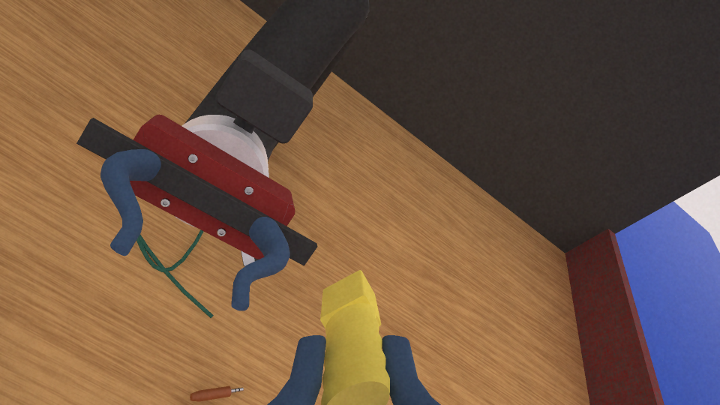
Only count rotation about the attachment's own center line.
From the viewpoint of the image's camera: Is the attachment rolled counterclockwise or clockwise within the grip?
counterclockwise
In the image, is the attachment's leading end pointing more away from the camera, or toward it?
away
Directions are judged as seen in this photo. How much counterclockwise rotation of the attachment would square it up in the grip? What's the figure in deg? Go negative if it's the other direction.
-29
